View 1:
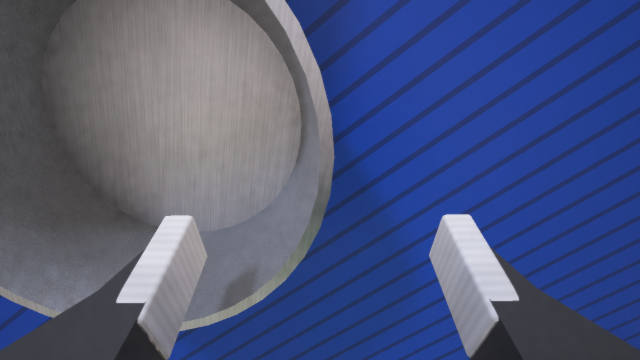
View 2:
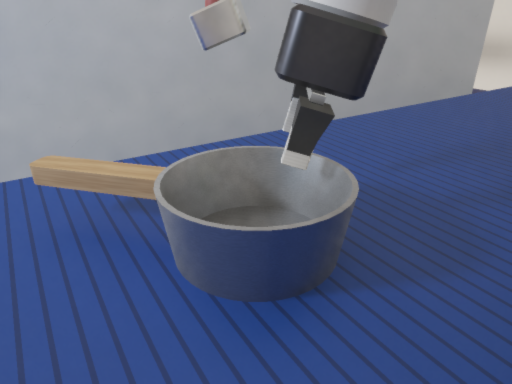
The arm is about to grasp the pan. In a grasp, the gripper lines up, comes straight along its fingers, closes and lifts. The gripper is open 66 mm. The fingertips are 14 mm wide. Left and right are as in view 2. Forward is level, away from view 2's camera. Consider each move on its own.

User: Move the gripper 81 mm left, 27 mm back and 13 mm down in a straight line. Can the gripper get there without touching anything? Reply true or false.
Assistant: false

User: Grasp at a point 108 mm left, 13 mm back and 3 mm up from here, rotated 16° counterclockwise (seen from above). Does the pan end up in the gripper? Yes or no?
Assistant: No

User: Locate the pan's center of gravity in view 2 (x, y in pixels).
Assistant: (244, 220)
